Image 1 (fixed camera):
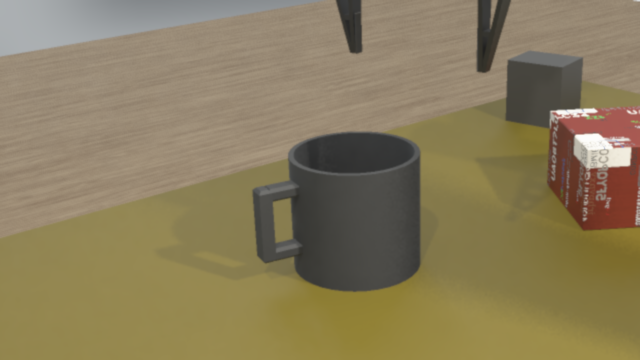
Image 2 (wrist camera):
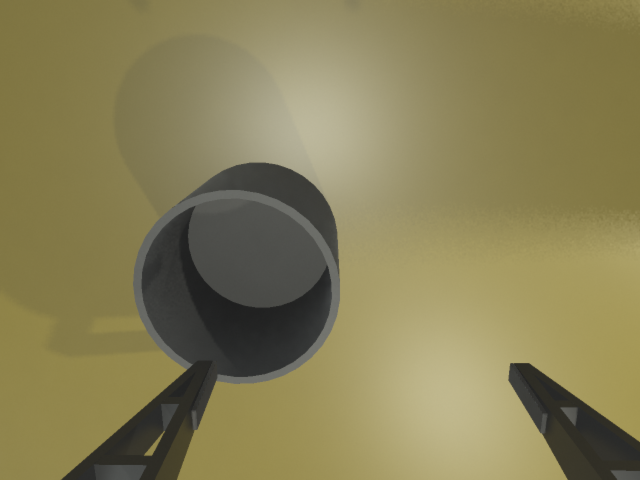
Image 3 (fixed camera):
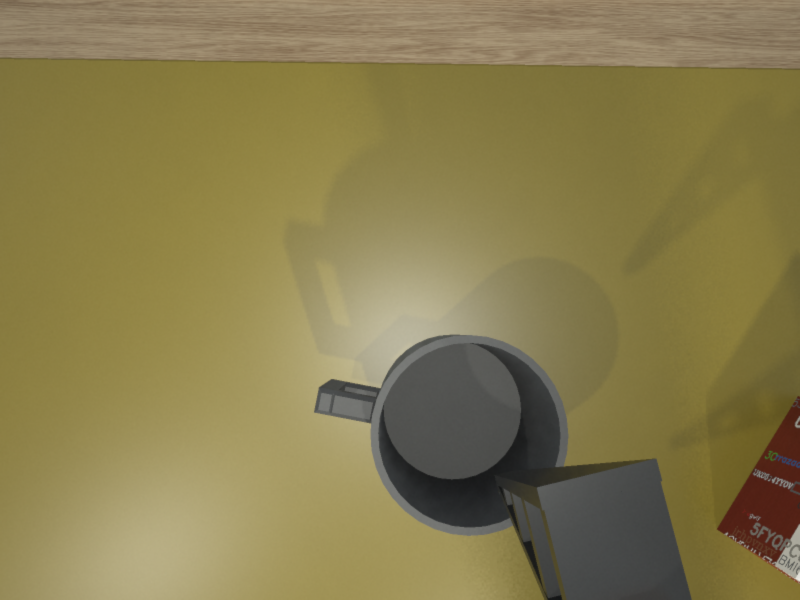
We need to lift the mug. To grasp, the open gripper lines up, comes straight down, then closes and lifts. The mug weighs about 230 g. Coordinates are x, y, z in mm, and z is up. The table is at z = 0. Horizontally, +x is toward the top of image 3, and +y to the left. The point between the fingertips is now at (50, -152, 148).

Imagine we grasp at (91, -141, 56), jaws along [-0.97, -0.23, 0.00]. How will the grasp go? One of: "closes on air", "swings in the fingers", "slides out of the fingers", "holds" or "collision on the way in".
collision on the way in
